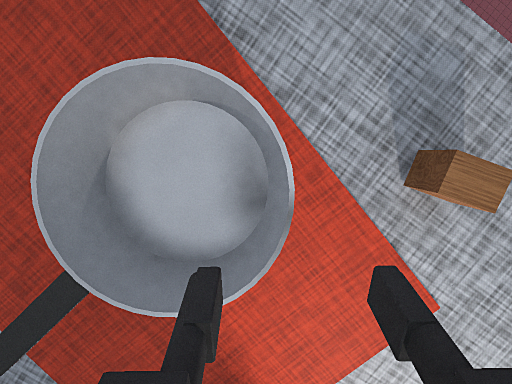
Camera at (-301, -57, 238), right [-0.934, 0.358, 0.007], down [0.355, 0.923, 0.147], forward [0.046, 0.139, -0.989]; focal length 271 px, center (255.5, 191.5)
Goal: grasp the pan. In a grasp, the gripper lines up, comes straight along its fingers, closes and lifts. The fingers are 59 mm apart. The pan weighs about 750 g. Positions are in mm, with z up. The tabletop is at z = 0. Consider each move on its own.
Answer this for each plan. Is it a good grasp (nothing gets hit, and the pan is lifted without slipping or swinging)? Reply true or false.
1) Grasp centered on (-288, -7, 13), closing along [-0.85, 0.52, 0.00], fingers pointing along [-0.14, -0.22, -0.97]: false
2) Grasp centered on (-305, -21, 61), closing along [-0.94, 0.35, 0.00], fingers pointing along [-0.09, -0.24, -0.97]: false
